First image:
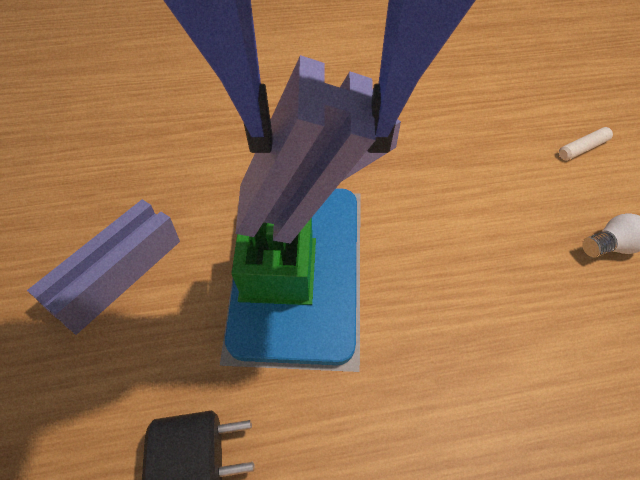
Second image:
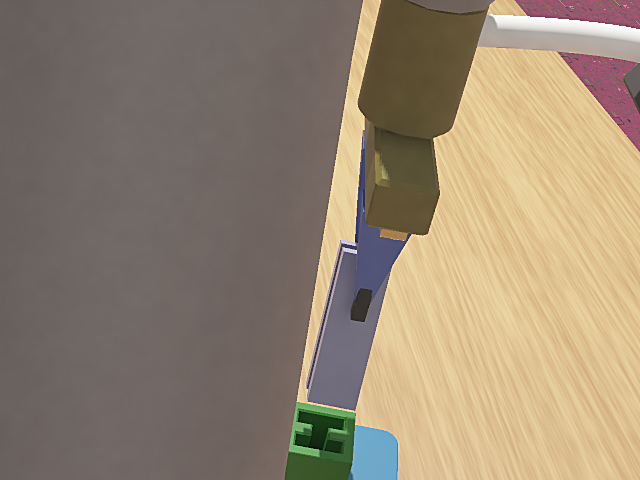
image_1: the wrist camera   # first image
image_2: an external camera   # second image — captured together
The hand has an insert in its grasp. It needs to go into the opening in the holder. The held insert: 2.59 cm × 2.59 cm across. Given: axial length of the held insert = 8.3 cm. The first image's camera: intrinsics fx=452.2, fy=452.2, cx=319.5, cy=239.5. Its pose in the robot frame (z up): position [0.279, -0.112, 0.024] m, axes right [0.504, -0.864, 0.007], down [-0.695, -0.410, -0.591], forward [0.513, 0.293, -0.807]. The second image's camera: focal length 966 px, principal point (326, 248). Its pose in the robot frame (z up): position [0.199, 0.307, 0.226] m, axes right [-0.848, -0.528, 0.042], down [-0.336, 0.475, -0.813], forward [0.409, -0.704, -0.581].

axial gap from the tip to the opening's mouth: 28.0 mm
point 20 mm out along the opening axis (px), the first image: (269, 222)
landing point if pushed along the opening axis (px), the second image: (320, 432)

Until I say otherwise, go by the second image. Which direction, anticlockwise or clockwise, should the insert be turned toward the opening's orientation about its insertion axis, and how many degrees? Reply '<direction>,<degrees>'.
clockwise,3

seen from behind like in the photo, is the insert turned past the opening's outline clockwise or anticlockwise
anticlockwise
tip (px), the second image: (330, 396)
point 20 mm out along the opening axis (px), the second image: (327, 405)
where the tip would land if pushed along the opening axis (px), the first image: (270, 241)
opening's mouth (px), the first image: (272, 241)
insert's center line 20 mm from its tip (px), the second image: (338, 362)
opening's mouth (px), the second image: (320, 430)

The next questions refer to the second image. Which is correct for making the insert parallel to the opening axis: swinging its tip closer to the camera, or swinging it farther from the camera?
farther

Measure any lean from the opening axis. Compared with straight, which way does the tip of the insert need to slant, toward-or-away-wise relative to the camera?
Away from the camera
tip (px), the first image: (265, 213)
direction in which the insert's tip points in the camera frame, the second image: [-0.23, 0.95, 0.23]
